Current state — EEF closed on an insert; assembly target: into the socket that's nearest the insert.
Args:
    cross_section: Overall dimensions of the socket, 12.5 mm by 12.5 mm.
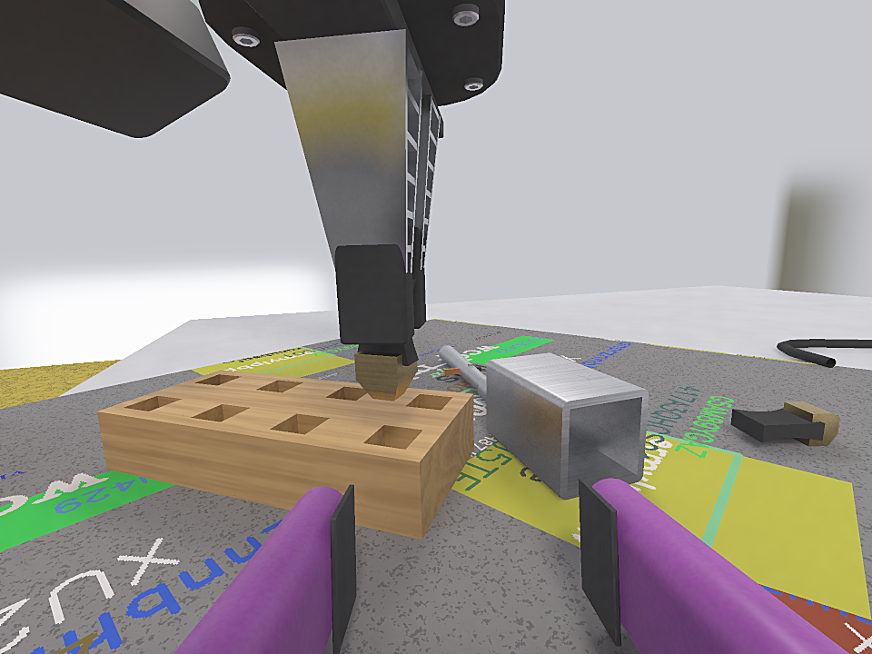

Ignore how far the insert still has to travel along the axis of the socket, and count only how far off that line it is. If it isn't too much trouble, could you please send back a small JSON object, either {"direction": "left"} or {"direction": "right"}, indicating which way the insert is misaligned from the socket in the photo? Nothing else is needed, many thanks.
{"direction": "left"}
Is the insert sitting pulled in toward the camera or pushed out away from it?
Pulled in toward the camera, 1.4 mm.
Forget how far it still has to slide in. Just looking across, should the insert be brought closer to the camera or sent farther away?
farther away
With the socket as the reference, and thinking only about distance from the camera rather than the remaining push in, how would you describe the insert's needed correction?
Further from the camera
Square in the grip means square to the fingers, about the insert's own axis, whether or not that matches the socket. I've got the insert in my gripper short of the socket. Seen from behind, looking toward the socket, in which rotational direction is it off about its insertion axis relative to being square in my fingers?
Clockwise
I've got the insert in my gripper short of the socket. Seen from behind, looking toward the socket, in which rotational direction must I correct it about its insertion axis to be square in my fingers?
Counter-clockwise
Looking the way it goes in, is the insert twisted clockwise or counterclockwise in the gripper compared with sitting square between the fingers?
It's twisted clockwise in the gripper.
